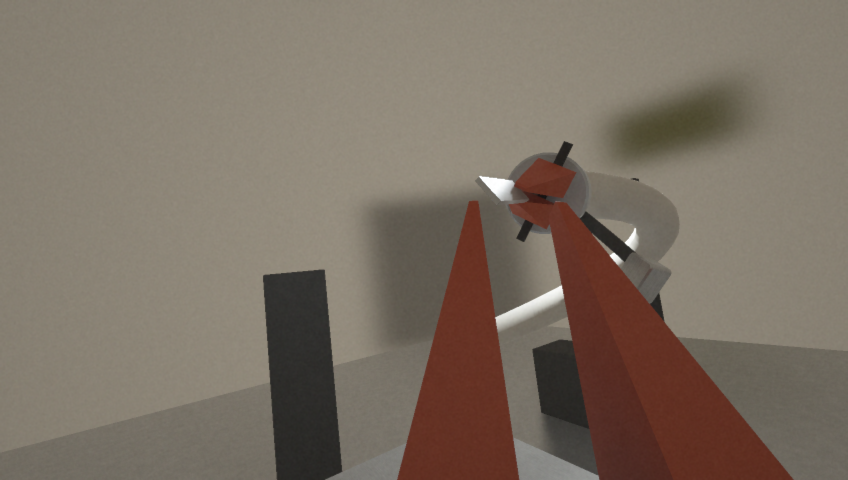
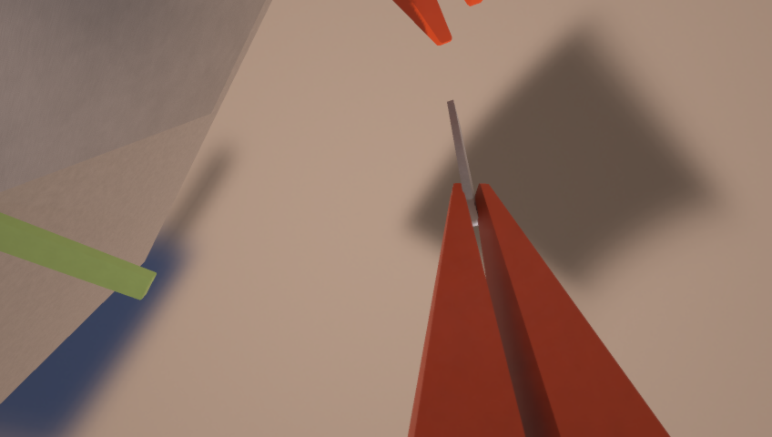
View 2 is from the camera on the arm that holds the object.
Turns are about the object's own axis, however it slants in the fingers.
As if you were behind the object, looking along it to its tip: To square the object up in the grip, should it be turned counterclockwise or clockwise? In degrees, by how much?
clockwise, 22°
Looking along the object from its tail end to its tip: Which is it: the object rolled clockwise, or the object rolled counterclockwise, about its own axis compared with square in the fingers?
counterclockwise
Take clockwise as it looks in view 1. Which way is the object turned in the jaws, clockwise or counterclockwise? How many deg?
clockwise, 22°
